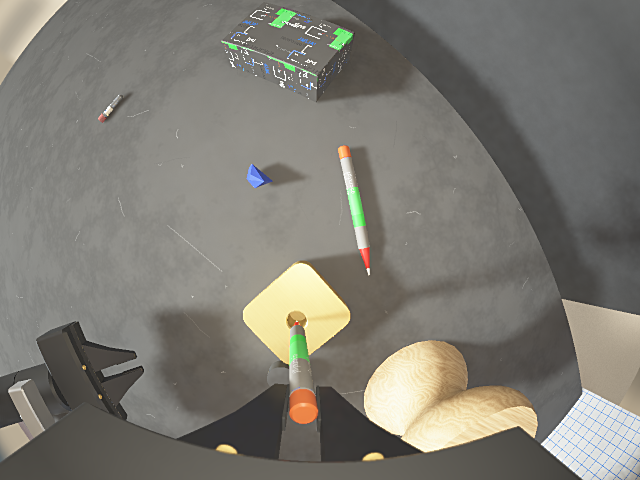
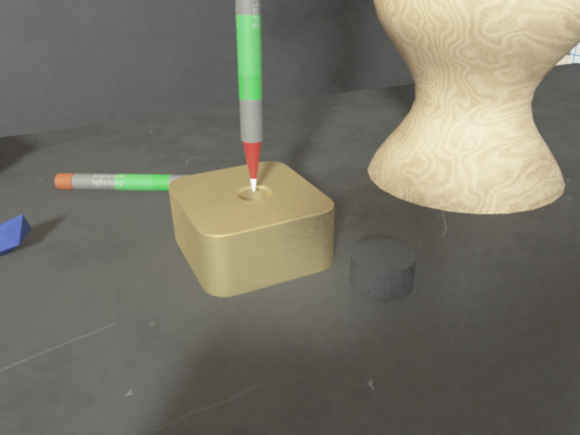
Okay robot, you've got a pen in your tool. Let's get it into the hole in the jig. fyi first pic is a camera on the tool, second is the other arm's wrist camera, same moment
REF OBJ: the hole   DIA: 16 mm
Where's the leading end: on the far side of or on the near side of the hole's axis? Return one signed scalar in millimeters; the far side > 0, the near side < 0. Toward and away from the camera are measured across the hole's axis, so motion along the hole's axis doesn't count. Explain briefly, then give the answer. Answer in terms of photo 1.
Photo 1: leading end at (296, 321), hole at (296, 321)
Photo 2: leading end at (253, 190), hole at (254, 192)
Let g be the gap along the axis, d the offset away from photo 1's camera, and s the offset to the right in photo 1
s ≈ -0.1 mm
In photo 1 it looks 0.2 mm out along the axis: 0.31 g + 0.95 d = 0.2
In photo 2 it looks 1.2 mm out along the axis: 0.91 g - 0.21 d + 0.35 s = 1.2
Solving: g = 1.3 mm, d = -0.2 mm
Final answer: -0.2
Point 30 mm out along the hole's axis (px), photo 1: (294, 333)
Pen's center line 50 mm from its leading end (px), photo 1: (298, 345)
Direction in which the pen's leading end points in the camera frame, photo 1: [-0.11, 0.01, 0.99]
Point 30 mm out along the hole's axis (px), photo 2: (250, 133)
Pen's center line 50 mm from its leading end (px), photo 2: (250, 85)
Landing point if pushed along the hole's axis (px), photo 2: (254, 192)
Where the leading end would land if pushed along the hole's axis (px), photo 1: (296, 320)
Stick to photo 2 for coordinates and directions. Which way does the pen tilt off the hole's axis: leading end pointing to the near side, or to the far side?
Near side
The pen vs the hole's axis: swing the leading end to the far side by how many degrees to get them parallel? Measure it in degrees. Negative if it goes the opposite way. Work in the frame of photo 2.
4
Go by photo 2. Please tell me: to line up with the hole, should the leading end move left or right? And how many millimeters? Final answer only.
Right, 0.2 mm
